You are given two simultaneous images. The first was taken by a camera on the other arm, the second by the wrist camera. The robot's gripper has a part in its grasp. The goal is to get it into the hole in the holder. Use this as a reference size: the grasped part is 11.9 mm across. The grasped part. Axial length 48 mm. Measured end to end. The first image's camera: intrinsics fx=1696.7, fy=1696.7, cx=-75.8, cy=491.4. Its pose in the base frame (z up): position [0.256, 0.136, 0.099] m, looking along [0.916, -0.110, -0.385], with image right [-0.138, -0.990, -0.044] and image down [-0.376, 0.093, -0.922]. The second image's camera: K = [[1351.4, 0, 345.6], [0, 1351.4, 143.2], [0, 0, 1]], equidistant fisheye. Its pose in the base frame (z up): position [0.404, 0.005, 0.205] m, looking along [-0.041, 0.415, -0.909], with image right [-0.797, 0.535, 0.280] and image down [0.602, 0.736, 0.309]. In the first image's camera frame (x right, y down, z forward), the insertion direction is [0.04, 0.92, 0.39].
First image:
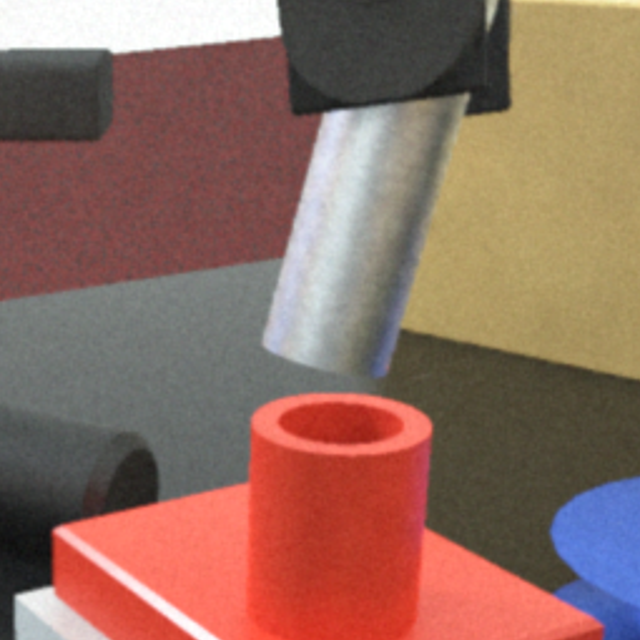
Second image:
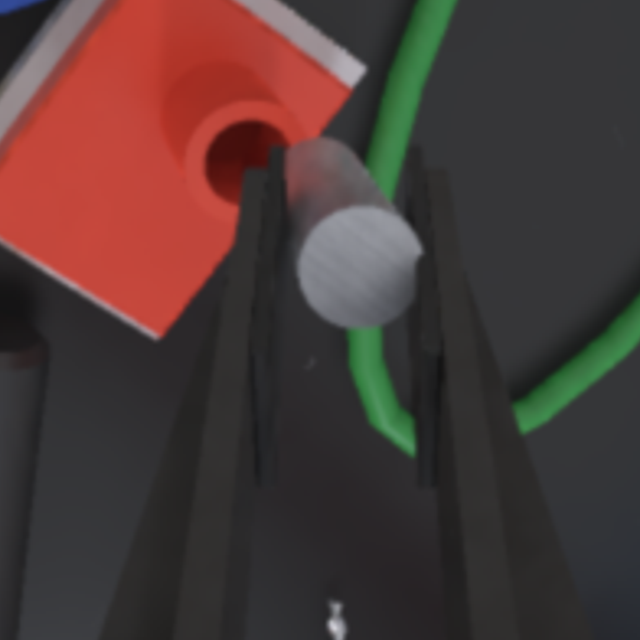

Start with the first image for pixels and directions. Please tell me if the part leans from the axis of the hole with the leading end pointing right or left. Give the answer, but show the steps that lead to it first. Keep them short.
Leading end at (324, 357)
20 mm back along its center line: (383, 148)
If it were straight, that would be at (334, 146)
The difference has a component of 49.3 px right
At about 11.36 px/mm, that's 49.3 / 11.36 = 4.3 mm
Its tail end leans asin(4.3 / 20) = 12° that way, so its leading end points left
Final answer: left

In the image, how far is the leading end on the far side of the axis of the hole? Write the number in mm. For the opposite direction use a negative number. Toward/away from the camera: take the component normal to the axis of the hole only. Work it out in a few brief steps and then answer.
The first image: leading end at (324, 357), hole at (340, 422)
The second image: leading end at (318, 182), hole at (248, 163)
Let g be the gap along the axis, d the offset away from the first image's camera, and s the offset to the right in the first image
s ≈ -1.9 mm
In the first image it looks 6.1 mm out along the axis: 0.94 g + 0.35 d = 6.1
In the second image it looks 6.1 mm across the axis (right is positive): -0.95 d + 0.3 s = 6.1
Solving: g = 9.1 mm, d = -7.0 mm
Final answer: -7.0

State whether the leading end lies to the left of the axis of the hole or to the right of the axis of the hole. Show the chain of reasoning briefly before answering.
Leading end at (324, 357), hole at (340, 422)
Gap along the axis ≈ 9.1 mm
Pushed straight in, it lands at (319, 447)
Its miss has a component of 19.7 px left
Scale that way ≈ 10.42 px/mm
Offset = 19.7 / 10.42 = 1.9 mm
Final answer: left

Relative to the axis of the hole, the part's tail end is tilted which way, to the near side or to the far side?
far side
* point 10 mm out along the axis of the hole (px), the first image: (345, 327)
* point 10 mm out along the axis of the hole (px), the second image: (265, 188)
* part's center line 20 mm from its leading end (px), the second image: (333, 212)
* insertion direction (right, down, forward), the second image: [-0.28, -0.31, 0.91]
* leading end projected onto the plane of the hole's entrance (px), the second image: (300, 160)

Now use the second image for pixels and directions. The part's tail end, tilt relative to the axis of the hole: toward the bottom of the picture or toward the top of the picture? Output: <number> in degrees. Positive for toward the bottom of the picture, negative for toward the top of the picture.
-11
